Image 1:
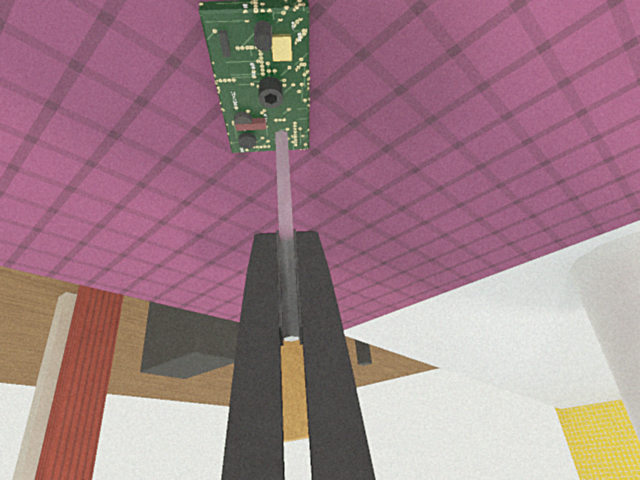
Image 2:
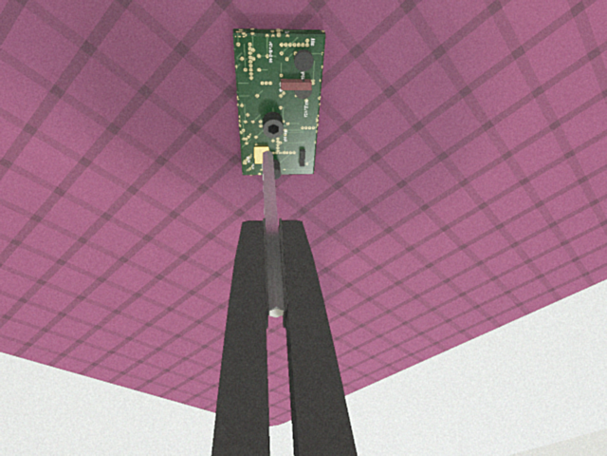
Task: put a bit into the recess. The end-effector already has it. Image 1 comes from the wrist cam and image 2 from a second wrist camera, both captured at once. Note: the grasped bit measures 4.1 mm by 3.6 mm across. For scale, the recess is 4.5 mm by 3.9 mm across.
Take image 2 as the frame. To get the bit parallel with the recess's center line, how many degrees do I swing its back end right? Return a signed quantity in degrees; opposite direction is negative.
0.0
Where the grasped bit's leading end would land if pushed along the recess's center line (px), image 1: (279, 98)

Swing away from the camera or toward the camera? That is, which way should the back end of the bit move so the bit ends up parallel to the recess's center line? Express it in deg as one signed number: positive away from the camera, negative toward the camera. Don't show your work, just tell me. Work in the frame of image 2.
0.0
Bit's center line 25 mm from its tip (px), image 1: (284, 202)
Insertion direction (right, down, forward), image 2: [-0.09, -0.69, 0.72]

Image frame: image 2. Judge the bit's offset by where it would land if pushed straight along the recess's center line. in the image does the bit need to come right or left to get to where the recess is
right

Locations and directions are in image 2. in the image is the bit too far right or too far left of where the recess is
too far left
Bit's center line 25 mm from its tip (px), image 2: (270, 203)
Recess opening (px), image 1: (270, 98)
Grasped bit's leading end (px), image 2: (267, 154)
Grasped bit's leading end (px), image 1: (281, 134)
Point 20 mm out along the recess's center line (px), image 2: (276, 161)
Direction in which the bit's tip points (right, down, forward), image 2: [-0.09, -0.69, 0.72]
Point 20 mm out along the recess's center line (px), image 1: (272, 145)

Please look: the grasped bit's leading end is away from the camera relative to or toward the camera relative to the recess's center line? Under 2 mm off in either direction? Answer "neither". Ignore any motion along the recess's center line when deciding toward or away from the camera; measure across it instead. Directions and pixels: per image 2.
neither
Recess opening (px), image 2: (273, 129)
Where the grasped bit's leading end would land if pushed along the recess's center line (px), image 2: (265, 129)

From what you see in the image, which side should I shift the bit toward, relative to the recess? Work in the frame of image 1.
The left

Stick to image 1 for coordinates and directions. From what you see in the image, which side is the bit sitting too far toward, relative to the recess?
The right
